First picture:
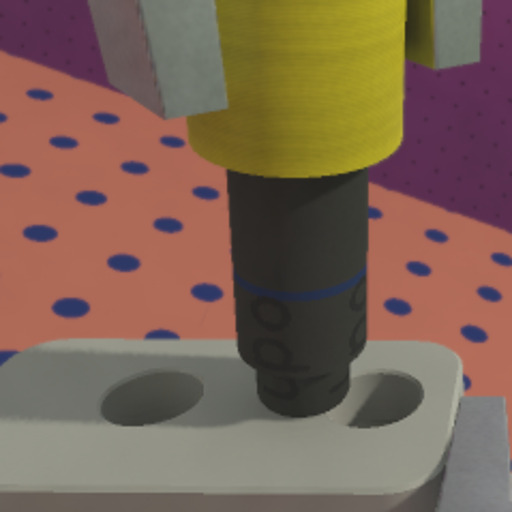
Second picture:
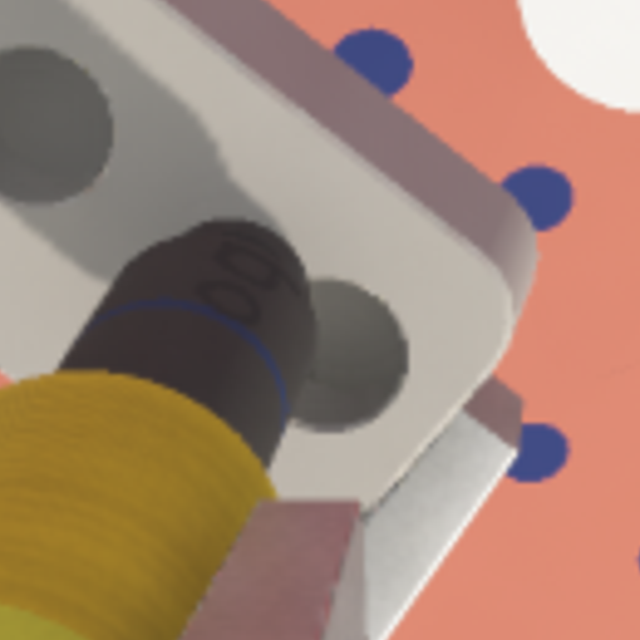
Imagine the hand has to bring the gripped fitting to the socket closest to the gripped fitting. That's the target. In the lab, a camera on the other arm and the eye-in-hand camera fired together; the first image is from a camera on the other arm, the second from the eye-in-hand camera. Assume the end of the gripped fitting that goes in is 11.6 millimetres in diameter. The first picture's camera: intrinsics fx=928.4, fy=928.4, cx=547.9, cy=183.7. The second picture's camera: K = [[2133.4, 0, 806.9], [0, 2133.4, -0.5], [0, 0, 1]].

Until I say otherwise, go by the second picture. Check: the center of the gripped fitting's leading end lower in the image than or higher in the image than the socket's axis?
Higher
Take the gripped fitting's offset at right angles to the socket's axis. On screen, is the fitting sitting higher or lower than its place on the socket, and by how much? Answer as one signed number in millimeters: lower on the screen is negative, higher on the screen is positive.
+6.1 mm
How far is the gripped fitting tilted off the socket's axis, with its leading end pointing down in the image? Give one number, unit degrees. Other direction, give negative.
-6
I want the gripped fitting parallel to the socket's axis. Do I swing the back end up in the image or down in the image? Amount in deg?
Up, 6°
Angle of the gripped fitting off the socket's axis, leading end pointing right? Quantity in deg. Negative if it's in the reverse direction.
-1
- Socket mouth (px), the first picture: (372, 396)
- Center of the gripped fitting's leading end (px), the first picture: (304, 389)
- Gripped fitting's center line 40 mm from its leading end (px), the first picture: (297, 98)
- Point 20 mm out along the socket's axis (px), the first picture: (362, 256)
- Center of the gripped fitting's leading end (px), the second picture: (235, 284)
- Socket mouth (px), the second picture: (324, 354)
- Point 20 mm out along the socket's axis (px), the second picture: (260, 460)
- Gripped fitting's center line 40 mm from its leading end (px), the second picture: (78, 578)
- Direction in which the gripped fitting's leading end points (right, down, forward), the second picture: [-0.02, -0.31, 0.95]
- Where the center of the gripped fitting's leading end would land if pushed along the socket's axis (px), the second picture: (238, 280)
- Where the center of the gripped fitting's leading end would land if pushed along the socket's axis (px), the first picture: (304, 394)
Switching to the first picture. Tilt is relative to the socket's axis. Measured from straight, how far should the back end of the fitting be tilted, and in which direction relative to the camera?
5°, away from the camera
